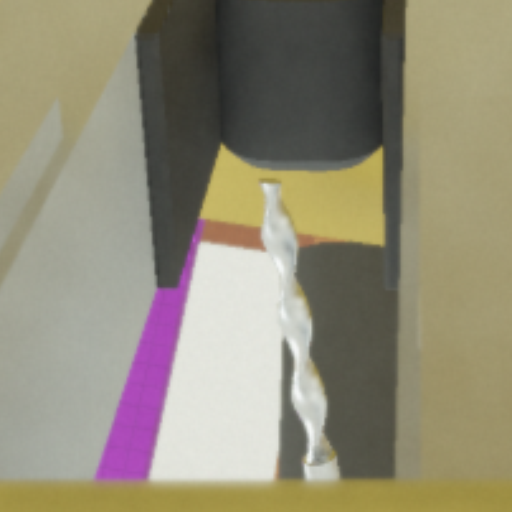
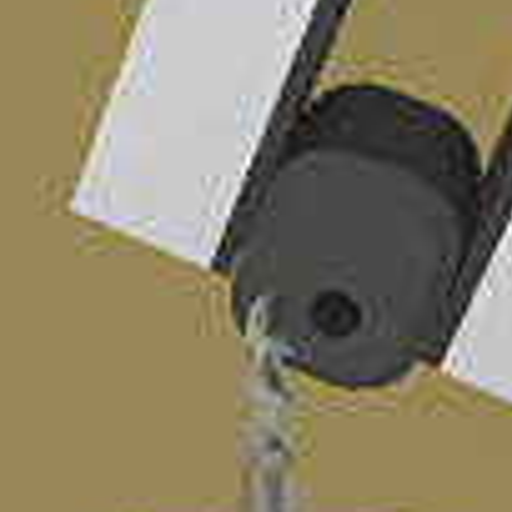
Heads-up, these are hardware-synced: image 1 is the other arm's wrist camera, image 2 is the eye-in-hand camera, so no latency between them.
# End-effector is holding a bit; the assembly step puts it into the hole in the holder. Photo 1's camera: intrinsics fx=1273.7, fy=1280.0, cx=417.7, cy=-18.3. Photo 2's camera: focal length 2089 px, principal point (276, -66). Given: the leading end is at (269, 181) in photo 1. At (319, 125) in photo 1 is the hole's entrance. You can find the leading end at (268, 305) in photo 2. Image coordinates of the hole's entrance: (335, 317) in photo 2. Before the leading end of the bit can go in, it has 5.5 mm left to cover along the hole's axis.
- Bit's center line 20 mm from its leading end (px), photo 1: (302, 365)
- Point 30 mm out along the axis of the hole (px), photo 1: (324, 384)
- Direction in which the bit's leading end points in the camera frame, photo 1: [-0.15, -0.98, -0.16]
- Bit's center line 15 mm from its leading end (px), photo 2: (267, 392)
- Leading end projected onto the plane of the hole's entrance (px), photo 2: (282, 274)
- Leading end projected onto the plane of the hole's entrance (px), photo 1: (268, 131)
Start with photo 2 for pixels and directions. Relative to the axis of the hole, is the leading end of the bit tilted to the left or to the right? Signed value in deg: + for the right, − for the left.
-9
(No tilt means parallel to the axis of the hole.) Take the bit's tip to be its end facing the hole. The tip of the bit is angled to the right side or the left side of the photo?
It is angled to the left side.
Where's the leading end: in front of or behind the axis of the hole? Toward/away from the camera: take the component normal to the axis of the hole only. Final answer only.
In front
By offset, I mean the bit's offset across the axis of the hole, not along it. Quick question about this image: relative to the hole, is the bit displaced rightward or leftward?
It's displaced leftward.
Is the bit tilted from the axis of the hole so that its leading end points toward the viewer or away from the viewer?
Away
